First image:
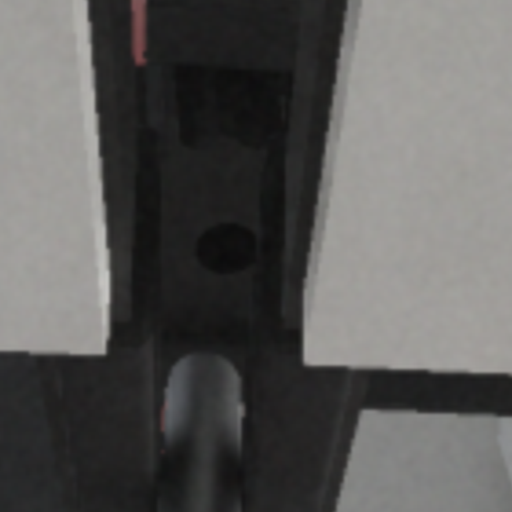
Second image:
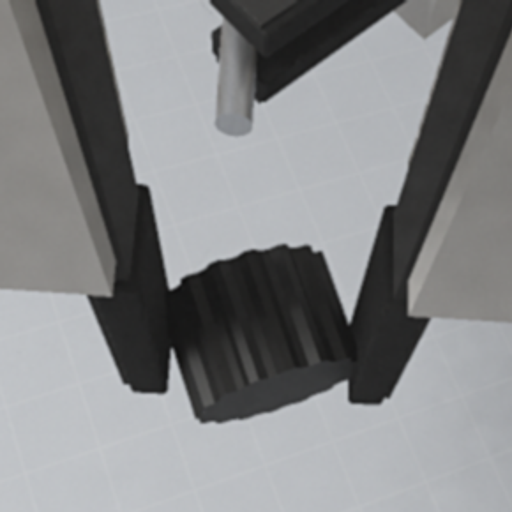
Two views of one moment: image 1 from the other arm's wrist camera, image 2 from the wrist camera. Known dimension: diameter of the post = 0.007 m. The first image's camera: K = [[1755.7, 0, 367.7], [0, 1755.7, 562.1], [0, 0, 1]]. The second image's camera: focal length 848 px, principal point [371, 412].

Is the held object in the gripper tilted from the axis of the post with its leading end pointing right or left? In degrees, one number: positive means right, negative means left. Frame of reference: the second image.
-21
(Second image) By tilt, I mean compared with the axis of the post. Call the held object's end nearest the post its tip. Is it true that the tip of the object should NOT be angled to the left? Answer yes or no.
yes
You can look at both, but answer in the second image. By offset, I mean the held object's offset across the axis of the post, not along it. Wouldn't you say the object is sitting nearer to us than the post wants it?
Yes
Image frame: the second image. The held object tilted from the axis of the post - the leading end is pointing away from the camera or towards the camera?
towards
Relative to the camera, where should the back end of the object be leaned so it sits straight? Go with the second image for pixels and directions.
Toward the camera
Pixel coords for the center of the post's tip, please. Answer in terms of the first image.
[203, 386]
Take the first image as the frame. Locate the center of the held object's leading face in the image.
[227, 248]
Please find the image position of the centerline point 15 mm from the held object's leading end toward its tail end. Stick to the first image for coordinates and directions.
[218, 168]
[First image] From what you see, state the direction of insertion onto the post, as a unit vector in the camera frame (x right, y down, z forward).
[0.07, 0.46, -0.89]
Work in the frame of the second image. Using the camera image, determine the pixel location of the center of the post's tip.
[233, 125]
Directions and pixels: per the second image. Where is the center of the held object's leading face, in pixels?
[243, 284]
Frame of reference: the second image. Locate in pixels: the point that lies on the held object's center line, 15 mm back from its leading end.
[271, 364]
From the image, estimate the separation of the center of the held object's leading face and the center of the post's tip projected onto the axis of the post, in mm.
33.0
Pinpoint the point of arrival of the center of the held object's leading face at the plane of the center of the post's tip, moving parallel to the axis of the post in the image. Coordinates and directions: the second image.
[253, 120]
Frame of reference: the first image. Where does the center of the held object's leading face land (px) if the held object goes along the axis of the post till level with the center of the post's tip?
[227, 352]
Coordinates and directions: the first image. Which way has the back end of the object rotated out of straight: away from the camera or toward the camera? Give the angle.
Toward the camera, 21°
